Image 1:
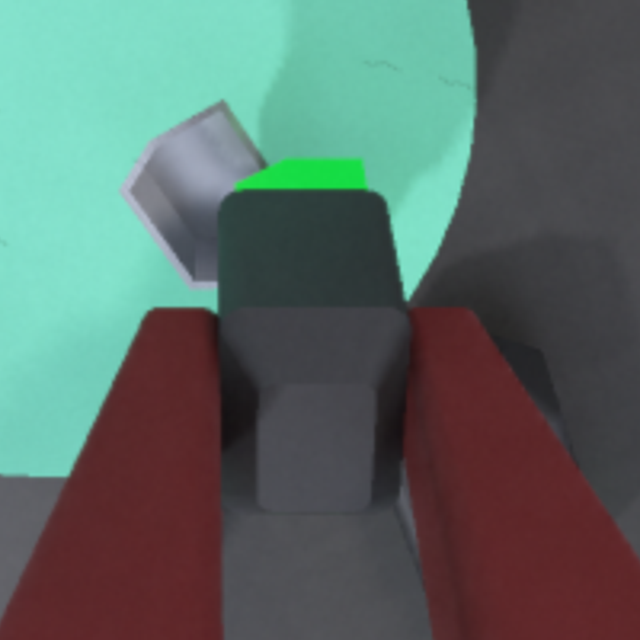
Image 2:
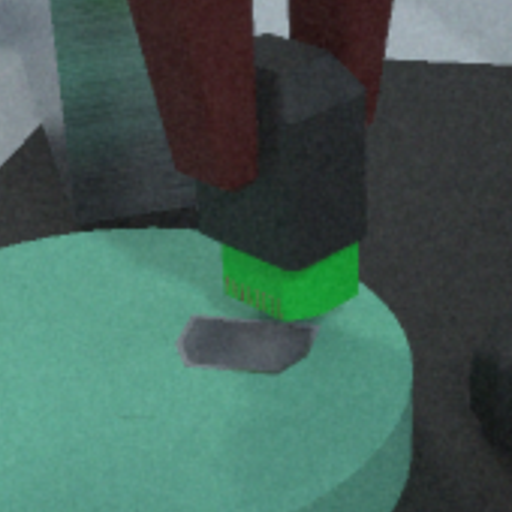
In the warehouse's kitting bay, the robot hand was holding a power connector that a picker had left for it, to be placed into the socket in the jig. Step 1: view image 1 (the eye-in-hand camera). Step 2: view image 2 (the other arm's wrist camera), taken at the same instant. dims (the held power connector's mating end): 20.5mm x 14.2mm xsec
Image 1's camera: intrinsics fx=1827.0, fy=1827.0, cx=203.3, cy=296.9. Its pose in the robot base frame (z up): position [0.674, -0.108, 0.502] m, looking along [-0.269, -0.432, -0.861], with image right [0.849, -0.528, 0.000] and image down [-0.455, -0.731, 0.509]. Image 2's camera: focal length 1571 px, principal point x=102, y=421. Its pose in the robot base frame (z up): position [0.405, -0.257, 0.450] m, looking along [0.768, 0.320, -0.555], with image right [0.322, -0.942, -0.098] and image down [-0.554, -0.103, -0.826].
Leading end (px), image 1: x=296, y=238
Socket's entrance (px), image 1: x=214, y=208
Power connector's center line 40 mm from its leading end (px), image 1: x=314, y=436
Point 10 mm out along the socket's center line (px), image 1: x=214, y=249
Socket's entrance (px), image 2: x=243, y=344
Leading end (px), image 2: x=284, y=292
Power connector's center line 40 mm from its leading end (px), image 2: x=273, y=65
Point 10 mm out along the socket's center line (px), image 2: x=240, y=292
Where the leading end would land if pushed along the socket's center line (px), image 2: x=285, y=324
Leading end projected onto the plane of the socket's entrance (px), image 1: x=294, y=213
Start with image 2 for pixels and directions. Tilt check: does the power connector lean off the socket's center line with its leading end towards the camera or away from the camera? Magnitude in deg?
0°
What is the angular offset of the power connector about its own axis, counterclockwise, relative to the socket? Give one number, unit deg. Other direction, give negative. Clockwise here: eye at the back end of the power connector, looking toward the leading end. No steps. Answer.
-32
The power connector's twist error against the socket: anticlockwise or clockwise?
The twist error is clockwise.
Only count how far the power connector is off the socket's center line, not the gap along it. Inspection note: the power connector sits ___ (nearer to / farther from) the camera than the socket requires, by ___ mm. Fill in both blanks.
Farther from, 6 mm
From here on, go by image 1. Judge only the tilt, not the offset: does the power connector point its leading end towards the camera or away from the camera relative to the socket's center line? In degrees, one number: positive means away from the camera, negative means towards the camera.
1
